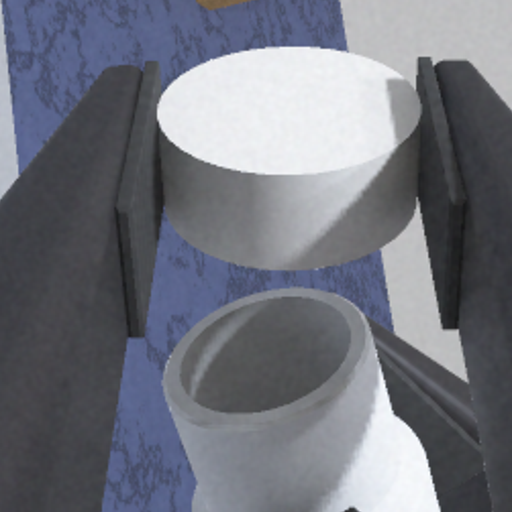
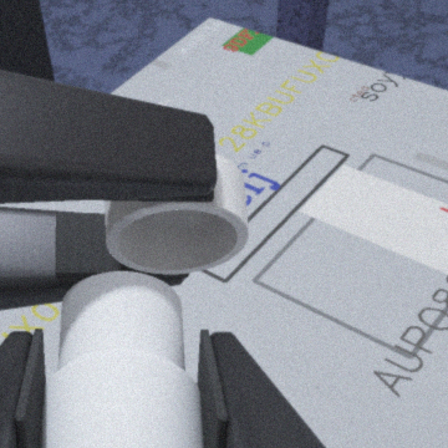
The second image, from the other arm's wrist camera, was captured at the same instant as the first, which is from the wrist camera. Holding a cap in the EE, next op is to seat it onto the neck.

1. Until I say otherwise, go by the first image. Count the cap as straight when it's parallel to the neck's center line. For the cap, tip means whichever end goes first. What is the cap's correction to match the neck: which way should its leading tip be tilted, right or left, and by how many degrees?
Right, 12 degrees
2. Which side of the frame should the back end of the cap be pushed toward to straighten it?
Left
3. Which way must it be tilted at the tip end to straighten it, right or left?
right
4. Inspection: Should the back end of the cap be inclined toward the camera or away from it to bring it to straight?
The back end should be inclined 4° away from the camera.
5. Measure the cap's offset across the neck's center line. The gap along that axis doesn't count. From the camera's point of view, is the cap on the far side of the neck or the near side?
The far side
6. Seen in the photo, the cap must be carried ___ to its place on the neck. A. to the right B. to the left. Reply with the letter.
B
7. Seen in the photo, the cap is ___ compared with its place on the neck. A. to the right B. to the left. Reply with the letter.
A
